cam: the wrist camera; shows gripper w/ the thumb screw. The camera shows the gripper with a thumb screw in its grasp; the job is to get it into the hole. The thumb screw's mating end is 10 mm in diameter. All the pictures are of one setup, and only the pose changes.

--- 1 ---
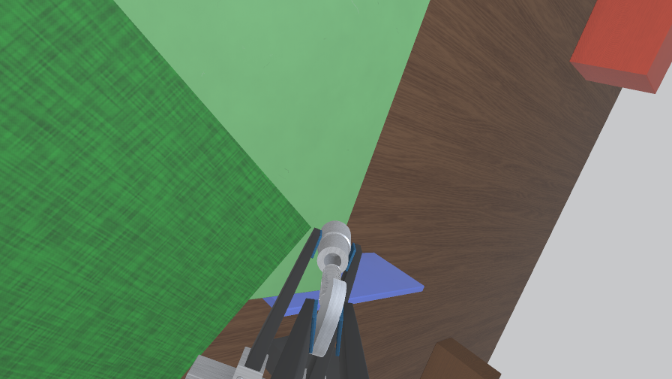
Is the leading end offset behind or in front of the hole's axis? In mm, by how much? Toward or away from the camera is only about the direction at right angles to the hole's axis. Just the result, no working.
in front, 4.4 mm
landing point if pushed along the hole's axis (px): (333,254)
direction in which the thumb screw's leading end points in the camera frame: [0.05, -0.35, 0.94]

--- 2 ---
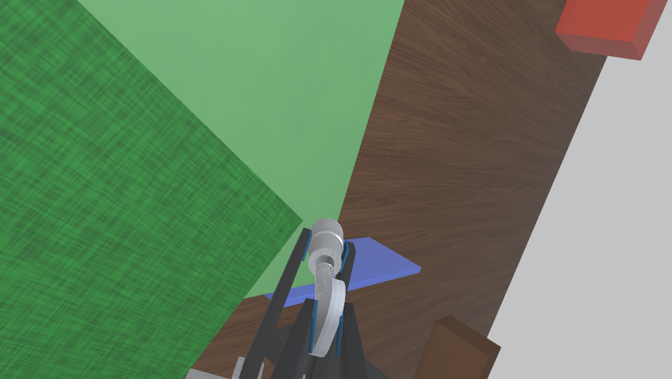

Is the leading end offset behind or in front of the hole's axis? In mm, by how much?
behind, 0.1 mm
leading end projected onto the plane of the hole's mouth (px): (324,263)
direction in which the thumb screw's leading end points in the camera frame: [-0.04, -0.36, 0.93]

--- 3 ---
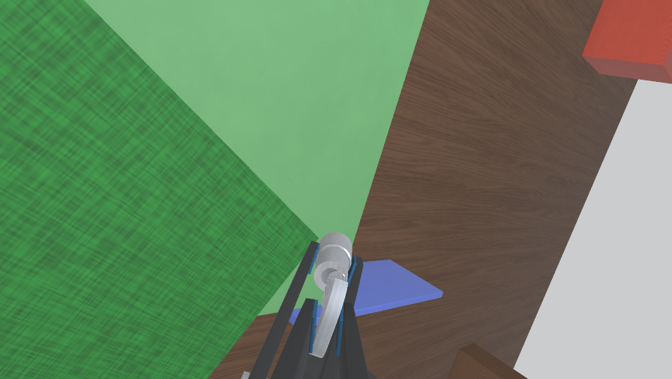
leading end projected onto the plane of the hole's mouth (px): (336,277)
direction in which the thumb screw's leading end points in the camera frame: [0.10, -0.24, 0.97]

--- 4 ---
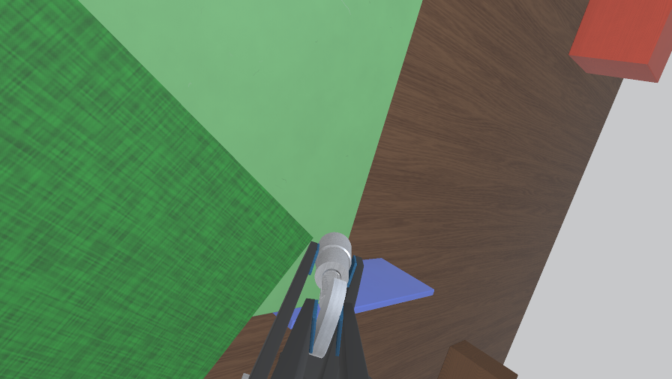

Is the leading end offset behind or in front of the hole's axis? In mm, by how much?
0.0 mm
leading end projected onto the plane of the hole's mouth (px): (331,277)
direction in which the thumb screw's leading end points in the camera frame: [0.04, -0.25, 0.97]

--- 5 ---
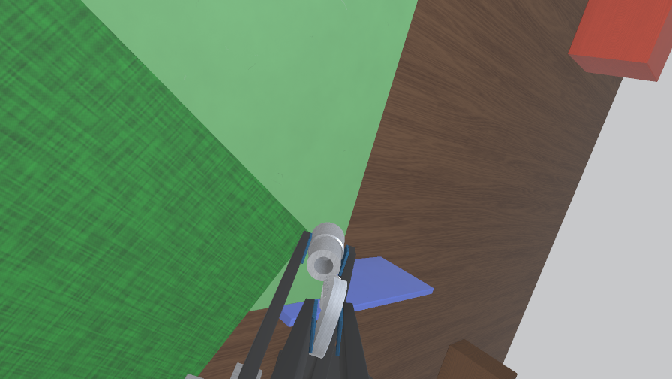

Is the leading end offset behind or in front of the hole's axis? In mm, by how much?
behind, 7.2 mm
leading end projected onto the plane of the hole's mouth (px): (333,279)
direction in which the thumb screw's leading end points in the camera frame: [0.05, -0.19, 0.98]

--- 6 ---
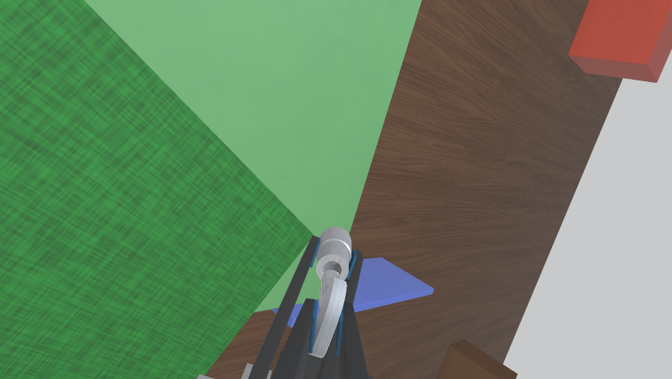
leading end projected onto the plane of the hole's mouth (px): (332,269)
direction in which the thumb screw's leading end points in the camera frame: [0.04, -0.25, 0.97]

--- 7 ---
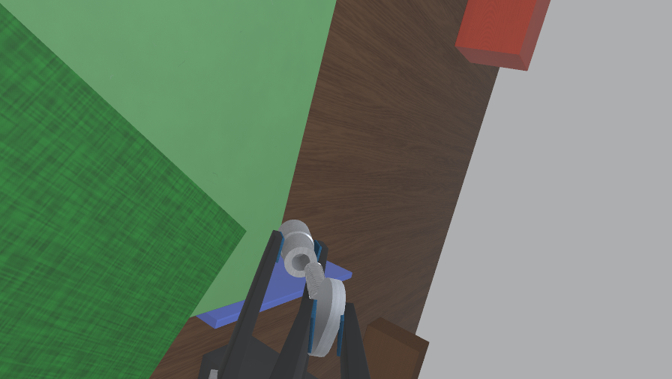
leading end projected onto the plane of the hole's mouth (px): (310,259)
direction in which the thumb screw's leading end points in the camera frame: [-0.17, -0.38, 0.91]
